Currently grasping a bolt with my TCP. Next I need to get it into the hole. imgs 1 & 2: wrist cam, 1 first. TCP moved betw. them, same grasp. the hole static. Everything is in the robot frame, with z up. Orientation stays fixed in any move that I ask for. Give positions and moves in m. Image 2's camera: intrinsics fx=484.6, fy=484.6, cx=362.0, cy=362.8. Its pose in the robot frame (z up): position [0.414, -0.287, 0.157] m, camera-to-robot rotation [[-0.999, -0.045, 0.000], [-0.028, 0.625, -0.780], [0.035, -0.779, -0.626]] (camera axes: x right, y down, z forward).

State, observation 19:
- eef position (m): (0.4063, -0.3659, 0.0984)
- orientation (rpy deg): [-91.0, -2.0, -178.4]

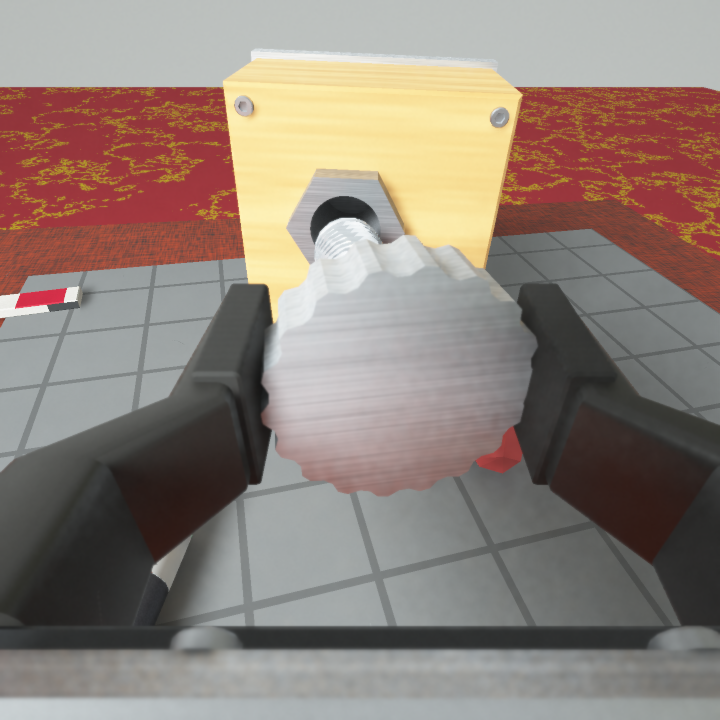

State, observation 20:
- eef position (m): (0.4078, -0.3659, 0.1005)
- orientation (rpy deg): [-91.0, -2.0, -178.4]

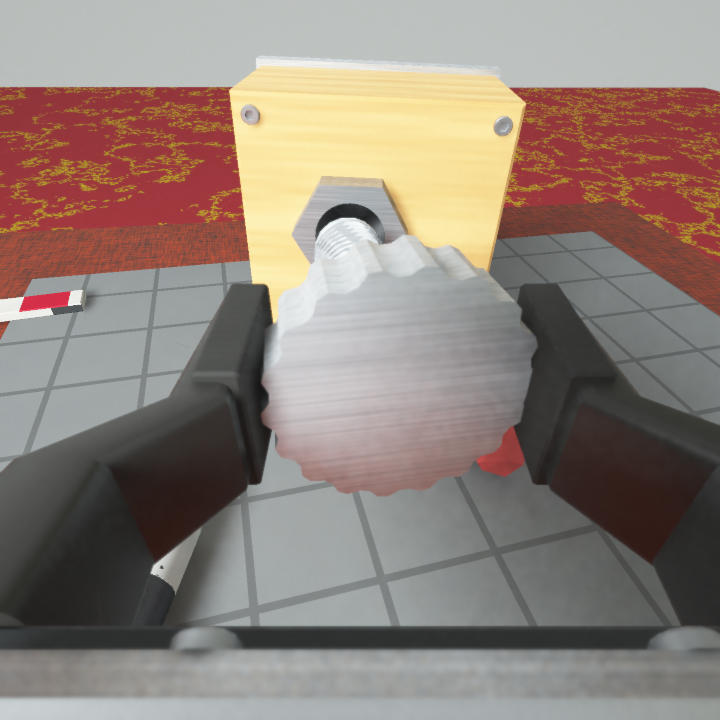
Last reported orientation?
[-91.0, -2.0, -178.4]
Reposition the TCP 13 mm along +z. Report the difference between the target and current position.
(0.0000, 0.0000, 0.0130)
